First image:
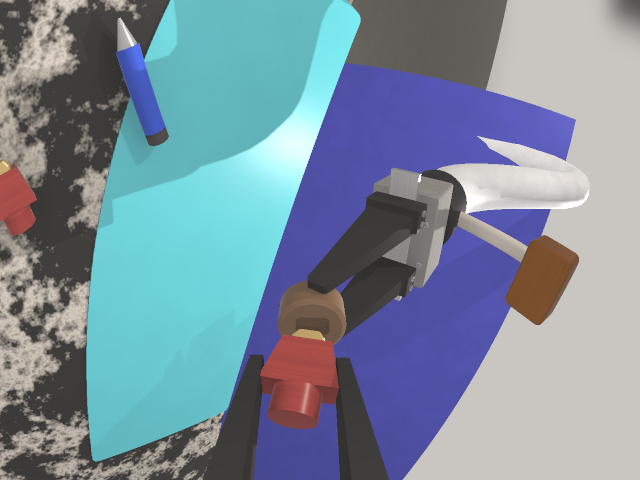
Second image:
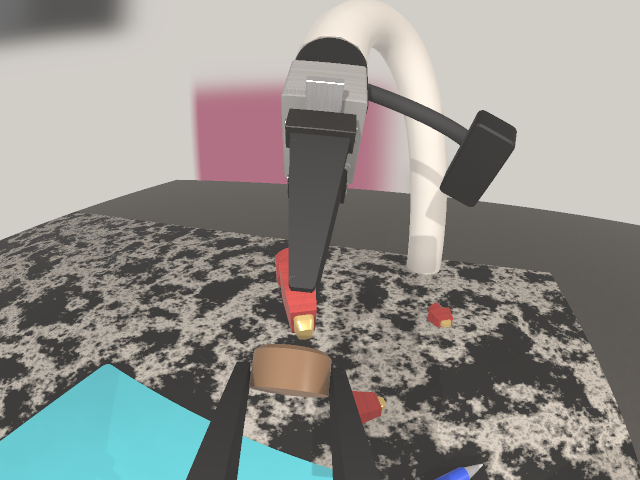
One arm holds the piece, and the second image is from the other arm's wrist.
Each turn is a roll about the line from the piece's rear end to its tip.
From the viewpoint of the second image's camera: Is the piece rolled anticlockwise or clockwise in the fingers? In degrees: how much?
1° clockwise
